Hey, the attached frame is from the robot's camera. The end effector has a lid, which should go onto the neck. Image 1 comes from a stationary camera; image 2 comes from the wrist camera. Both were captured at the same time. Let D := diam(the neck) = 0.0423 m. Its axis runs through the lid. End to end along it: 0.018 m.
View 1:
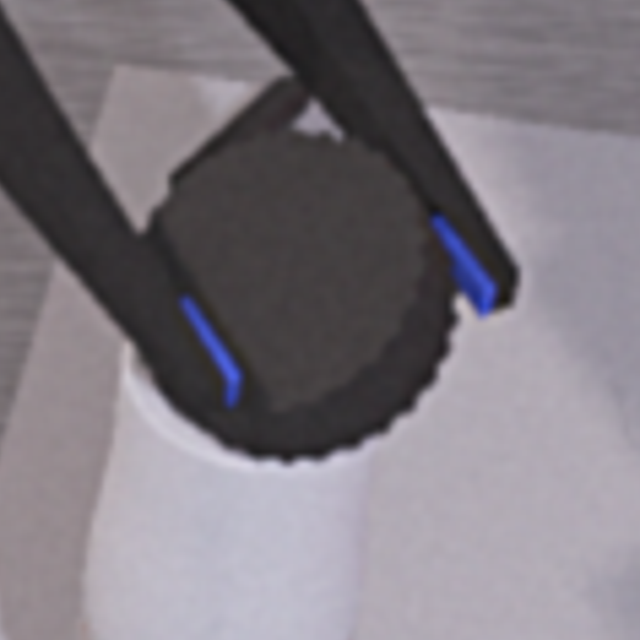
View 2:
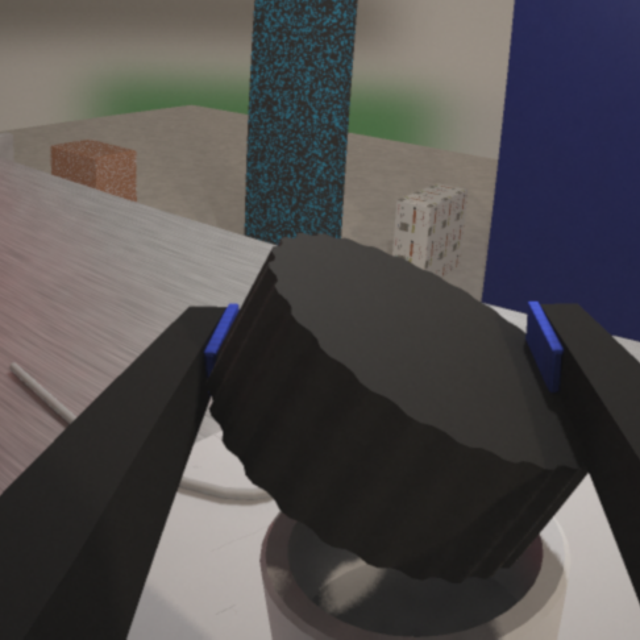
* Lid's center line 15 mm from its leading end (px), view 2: [433, 358]
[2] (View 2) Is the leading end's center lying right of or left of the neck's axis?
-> Left
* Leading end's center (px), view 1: [311, 322]
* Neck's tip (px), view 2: [415, 544]
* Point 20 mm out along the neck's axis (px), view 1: [269, 277]
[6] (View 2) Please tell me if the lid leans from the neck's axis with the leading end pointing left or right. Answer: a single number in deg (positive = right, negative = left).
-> -29
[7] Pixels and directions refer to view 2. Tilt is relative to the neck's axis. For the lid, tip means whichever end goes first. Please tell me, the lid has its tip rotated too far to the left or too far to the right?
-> Too far to the left.
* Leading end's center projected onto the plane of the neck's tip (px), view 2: [378, 519]
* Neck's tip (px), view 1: [256, 363]
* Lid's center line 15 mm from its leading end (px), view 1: [278, 278]
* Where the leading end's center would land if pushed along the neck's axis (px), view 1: [301, 378]
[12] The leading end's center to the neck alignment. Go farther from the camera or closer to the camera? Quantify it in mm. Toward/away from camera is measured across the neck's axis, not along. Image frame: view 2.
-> Closer, 5.6 mm
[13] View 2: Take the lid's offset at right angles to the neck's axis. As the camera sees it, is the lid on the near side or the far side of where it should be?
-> the far side
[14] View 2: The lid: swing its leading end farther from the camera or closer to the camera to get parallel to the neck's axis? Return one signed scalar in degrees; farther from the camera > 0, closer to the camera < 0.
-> 1
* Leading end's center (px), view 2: [376, 444]
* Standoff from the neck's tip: 13.3 mm
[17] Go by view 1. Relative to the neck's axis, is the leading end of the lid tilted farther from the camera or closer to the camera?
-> Farther
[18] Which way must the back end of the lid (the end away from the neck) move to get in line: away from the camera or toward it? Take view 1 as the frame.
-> Away from the camera
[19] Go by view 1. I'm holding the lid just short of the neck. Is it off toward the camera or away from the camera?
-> It's off toward the camera.
